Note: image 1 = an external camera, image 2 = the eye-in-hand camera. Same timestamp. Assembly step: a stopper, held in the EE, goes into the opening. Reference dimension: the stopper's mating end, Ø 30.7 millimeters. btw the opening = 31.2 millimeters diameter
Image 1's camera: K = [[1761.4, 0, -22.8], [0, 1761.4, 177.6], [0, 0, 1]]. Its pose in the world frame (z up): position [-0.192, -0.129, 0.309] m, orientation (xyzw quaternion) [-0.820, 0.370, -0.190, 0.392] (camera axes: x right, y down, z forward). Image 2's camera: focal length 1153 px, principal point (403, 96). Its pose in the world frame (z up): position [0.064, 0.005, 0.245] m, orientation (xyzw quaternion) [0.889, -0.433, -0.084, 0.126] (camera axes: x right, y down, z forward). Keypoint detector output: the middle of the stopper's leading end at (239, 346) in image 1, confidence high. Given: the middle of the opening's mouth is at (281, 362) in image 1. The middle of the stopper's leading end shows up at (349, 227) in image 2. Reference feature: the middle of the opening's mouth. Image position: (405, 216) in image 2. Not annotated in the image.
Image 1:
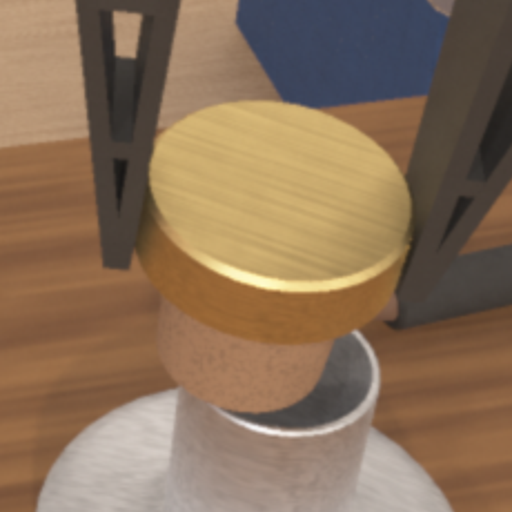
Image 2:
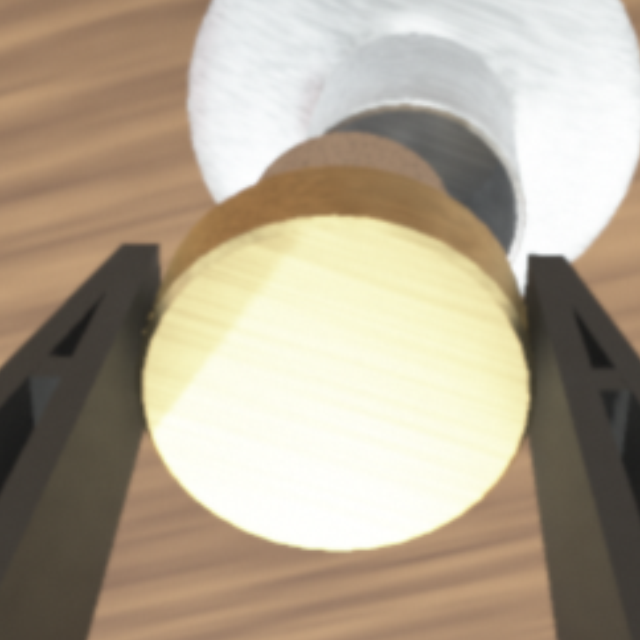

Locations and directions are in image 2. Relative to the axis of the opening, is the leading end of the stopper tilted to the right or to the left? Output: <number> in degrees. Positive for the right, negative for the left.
-3.3

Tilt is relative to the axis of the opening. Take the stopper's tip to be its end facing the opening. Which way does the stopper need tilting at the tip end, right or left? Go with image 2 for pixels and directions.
Right

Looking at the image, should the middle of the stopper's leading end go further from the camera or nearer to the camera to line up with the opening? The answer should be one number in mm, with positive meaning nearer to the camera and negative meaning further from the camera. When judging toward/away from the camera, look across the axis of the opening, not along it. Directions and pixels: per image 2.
1.4

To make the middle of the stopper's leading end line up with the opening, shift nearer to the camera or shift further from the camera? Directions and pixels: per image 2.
nearer

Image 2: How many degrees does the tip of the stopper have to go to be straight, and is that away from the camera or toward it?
4.4°, away from the camera

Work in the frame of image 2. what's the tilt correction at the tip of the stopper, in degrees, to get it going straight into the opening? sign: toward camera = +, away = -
-4.4°
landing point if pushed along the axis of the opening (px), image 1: (237, 361)
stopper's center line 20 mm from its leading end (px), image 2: (343, 307)

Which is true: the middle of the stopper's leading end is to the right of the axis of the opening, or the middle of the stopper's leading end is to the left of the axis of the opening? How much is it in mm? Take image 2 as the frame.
7.5 mm left
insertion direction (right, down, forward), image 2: [0.04, -0.30, 0.95]
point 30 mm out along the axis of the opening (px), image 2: (395, 320)
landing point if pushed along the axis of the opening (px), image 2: (351, 217)
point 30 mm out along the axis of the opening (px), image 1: (305, 228)

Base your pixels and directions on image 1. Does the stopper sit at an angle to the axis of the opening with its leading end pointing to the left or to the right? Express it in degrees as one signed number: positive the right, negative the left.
-3.5

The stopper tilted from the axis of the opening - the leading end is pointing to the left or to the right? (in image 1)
left
